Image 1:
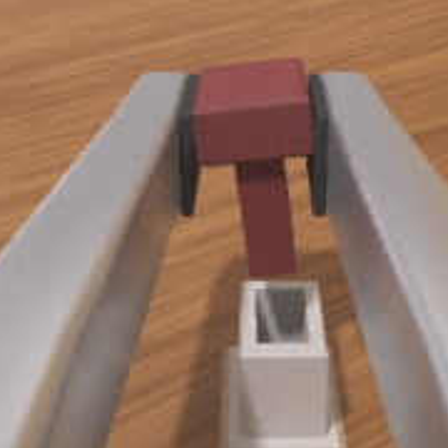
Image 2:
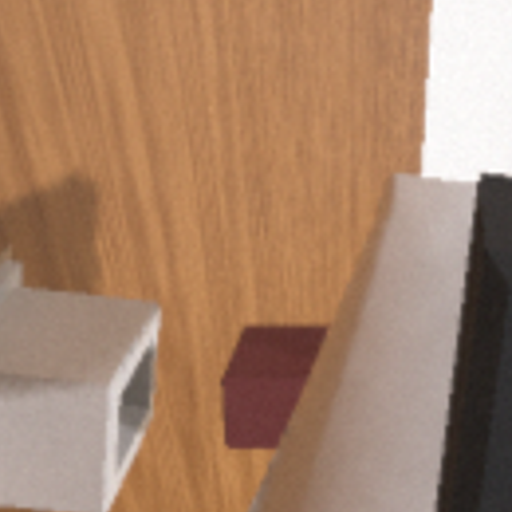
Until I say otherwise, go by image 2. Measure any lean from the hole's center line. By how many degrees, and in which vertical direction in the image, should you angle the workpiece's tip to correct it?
6° up

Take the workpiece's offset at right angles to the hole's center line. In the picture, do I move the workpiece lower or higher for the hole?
Move it lower in the picture.

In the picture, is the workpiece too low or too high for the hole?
It's too high in the picture.

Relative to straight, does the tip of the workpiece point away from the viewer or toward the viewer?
away

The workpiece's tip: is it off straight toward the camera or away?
Away, by 4°.

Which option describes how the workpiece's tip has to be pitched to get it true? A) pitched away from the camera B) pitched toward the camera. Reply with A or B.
B

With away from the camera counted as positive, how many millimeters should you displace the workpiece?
-2 mm
